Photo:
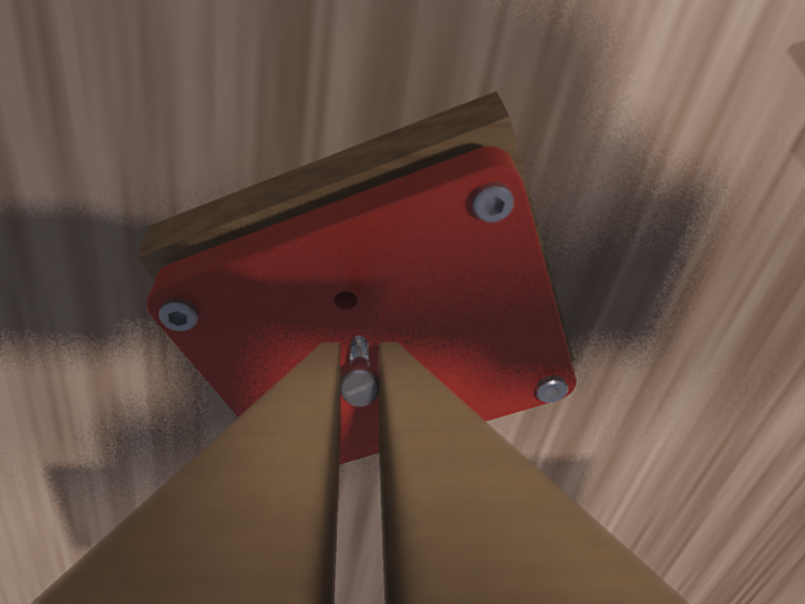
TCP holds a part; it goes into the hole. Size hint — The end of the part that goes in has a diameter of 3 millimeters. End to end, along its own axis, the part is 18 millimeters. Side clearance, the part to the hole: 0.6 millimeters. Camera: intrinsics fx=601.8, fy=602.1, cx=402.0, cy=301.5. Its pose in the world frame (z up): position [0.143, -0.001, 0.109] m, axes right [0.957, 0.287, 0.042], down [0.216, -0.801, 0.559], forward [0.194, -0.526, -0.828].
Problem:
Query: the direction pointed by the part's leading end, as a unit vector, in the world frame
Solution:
[0.06, -0.28, -0.96]
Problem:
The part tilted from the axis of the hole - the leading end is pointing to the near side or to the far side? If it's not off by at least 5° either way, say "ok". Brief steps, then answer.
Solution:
Leading end at (359, 343)
10 mm back along its center line: (359, 366)
If it were straight, that would be at (360, 385)
The difference has a component of 16.3 px to the near side
At about 4.43 px/mm, that's 16.3 / 4.43 = 3.7 mm
Its back end leans asin(3.7 / 10) = 22° that way, so its leading end points to the far side
=> Far side
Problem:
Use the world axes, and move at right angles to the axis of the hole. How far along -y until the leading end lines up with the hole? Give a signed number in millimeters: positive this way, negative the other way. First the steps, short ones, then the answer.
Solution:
Move right ≈ -2.3 mm, along [0.97, 0.25, -0.04]
Move to the far side ≈ -3.7 mm, along [0.25, -0.96, -0.08]
y: -2.3 × 0.25 + -3.7 × -0.96 = 3.0 mm
=> -3.0
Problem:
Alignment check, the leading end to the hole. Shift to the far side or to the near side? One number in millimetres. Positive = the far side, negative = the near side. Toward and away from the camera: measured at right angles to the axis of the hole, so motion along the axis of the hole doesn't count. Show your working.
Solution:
Leading end at (359, 343), hole at (345, 300)
Gap along the axis ≈ 7.3 mm
Pushed straight in, it lands at (358, 316)
Its miss has a component of 16.0 px to the far side
Scale that way ≈ 4.29 px/mm
Offset = 16.0 / 4.29 = 3.7 mm
=> -3.7
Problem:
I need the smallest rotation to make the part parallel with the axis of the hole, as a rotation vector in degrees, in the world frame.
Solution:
[21, 6, -1]
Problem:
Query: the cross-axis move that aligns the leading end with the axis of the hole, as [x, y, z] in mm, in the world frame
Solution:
[-3.2, 3.0, 0.4]
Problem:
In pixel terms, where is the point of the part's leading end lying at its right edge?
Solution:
(368, 343)
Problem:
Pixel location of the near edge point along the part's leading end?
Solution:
(359, 335)
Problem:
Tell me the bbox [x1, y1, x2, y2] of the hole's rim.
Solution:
[334, 291, 357, 309]
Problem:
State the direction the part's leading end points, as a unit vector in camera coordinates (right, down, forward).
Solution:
[-0.07, -0.30, 0.95]
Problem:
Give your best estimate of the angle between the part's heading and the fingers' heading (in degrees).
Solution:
6°
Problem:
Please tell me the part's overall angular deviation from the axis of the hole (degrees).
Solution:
22°
